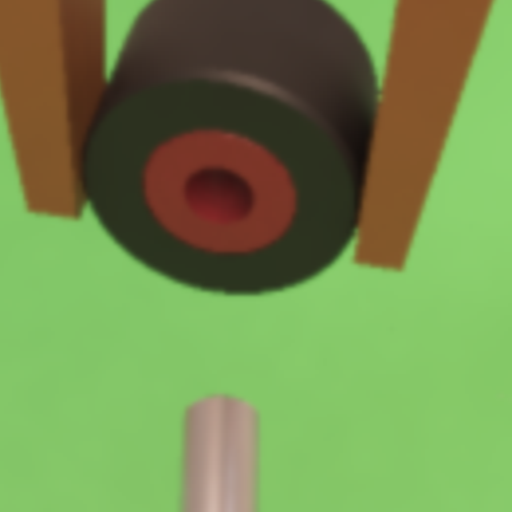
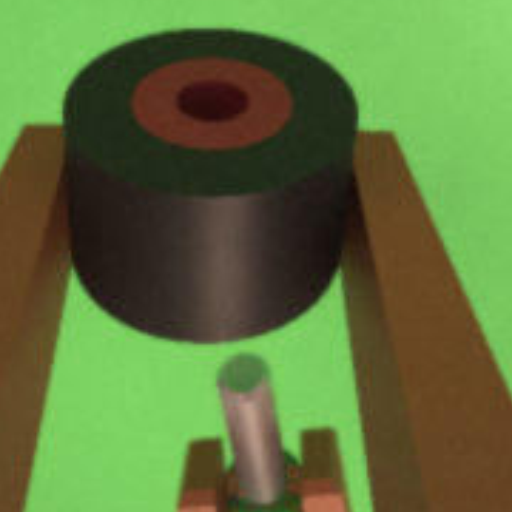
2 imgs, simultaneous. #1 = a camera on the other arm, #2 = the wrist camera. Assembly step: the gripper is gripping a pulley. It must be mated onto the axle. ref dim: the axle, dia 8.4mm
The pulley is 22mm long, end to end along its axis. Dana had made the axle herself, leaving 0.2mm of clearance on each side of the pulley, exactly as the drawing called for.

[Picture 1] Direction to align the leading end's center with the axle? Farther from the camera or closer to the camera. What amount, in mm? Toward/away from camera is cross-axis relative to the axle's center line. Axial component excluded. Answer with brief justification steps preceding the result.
Picture 1: leading end at (219, 196), axle at (221, 411)
Picture 2: leading end at (208, 240), axle at (242, 373)
Let g be the gap along the axis, d the offset away from picture 1's camera, and s the offset to the right in picture 1
s ≈ -1.0 mm
In picture 1 it looks 26.0 mm out along the axis: 0.83 g - 0.56 d = 26.0
In picture 2 it looks 16.5 mm out along the axis: 0.56 g + 0.82 d - 0.14 s = 16.5
Solving: g = 30.7 mm, d = -1.0 mm
=> farther, 1.0 mm
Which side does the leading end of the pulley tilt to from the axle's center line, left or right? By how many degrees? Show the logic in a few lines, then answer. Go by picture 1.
Leading end at (219, 196)
20 mm back along its center line: (246, 98)
If it were straight, that would be at (222, 83)
The difference has a component of 24.0 px right
At about 7.65 px/mm, that's 24.0 / 7.65 = 3.1 mm
Its rear end leans asin(3.1 / 20) = 9° that way, so its leading end points left
=> left, 9 degrees
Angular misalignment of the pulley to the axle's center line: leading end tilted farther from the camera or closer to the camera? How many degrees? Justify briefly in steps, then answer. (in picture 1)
Leading end at (219, 196)
20 mm back along its center line: (246, 98)
If it were straight, that would be at (222, 83)
The difference has a component of 12.5 px farther from the camera
At about 5.87 px/mm, that's 12.5 / 5.87 = 2.1 mm
Its rear end leans asin(2.1 / 20) = 6° that way, so its leading end points closer to the camera
=> closer, 6 degrees
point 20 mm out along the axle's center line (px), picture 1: (225, 268)
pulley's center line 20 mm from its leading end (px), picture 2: (212, 113)
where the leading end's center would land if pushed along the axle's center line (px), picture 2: (236, 379)
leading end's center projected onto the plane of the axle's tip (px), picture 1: (212, 406)
